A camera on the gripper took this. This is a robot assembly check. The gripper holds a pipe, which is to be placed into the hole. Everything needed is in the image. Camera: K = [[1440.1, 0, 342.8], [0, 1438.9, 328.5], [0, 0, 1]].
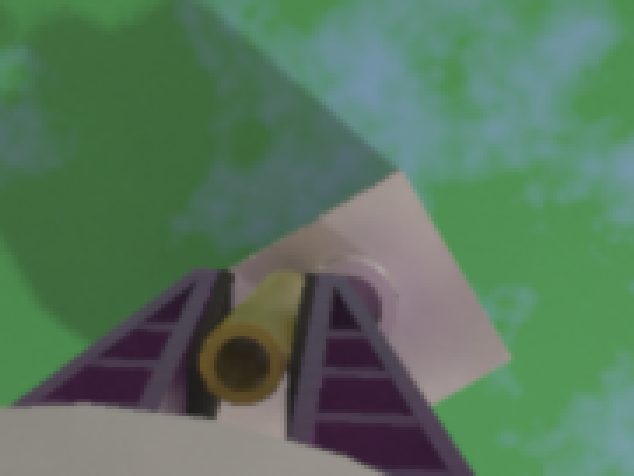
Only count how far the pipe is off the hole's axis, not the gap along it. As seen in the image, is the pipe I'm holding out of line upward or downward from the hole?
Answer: upward
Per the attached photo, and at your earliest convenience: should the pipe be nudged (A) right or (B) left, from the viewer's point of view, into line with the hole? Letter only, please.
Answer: A
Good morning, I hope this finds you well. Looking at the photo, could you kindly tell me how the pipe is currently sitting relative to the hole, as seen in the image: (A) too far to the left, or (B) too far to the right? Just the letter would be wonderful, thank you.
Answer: A
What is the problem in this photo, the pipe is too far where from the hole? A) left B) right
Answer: A
